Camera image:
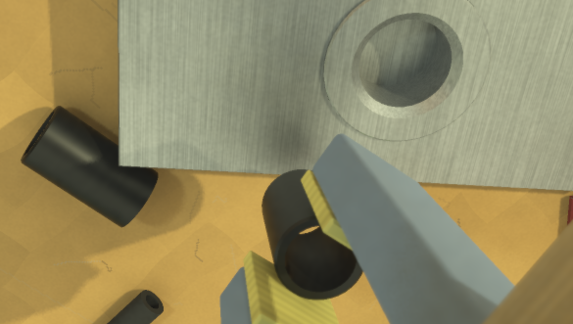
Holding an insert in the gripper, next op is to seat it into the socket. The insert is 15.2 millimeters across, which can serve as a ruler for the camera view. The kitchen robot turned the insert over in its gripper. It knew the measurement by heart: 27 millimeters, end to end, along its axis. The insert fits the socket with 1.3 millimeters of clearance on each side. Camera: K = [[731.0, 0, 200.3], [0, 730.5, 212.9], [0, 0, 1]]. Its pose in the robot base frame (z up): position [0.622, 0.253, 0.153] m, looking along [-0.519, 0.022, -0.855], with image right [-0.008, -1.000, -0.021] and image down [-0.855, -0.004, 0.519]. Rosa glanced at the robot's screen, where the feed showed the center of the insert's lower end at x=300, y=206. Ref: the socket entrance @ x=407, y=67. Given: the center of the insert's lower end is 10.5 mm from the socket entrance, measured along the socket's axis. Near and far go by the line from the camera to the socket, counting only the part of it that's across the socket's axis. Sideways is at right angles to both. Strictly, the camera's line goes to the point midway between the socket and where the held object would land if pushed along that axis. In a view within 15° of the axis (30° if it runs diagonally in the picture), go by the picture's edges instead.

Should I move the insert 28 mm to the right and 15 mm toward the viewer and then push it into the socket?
No. Swing the insert's back end 6 deg to the left and 10 deg away from the viewer, pivoting on its tip. Then make that move, and slide it straight in.

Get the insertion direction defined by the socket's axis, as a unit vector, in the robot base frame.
[0.00, 0.00, -1.00]

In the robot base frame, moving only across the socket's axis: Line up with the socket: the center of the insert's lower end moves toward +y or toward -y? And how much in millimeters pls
20 mm -y

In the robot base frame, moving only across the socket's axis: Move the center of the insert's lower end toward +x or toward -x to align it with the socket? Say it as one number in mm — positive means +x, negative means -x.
25
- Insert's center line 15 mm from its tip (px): x=310, y=233
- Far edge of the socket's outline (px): x=419, y=107
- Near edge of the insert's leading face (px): x=285, y=172
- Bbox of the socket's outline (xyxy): [360, 22, 453, 110]
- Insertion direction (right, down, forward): [0.02, -0.52, 0.85]
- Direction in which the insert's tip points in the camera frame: [0.00, -0.34, 0.94]
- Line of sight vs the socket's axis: 24 deg
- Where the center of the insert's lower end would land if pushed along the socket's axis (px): x=295, y=180
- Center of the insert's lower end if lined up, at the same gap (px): x=419, y=88
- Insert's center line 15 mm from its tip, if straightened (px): x=307, y=248
